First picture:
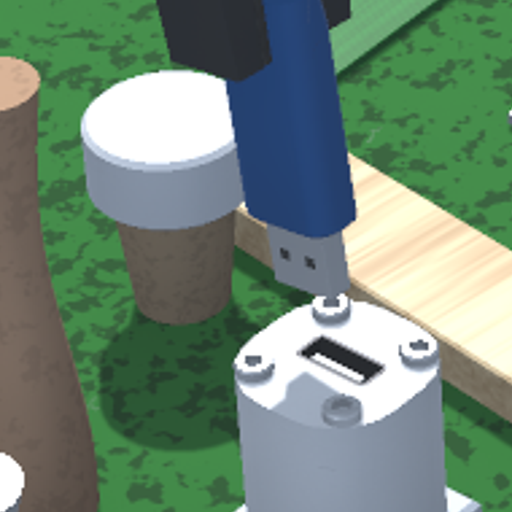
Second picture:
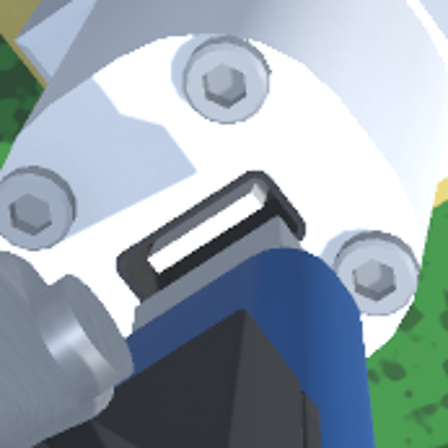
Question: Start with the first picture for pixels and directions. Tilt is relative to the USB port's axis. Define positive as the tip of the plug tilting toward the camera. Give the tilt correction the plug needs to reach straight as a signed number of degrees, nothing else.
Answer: -7.5
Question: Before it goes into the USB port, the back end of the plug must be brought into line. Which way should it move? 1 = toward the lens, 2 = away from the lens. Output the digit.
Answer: 1
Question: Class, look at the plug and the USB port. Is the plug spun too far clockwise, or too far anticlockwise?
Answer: clockwise
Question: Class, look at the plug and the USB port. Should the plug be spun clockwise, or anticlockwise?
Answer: anticlockwise
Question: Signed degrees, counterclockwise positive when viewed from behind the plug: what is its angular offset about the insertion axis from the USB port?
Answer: -2.1
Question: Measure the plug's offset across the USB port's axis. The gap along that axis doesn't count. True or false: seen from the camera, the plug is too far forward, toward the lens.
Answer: False
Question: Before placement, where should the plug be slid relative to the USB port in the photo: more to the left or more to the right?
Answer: It should be slid more to the right.
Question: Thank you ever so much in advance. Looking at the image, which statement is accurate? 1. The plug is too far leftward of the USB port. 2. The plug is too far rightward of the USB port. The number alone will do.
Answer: 1
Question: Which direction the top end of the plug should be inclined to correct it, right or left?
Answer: It should be inclined to the right.
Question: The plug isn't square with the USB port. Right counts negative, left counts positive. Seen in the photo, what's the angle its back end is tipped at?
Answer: 4.6°
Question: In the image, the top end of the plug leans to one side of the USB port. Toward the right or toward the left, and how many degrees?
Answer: Toward the left, 4.6°
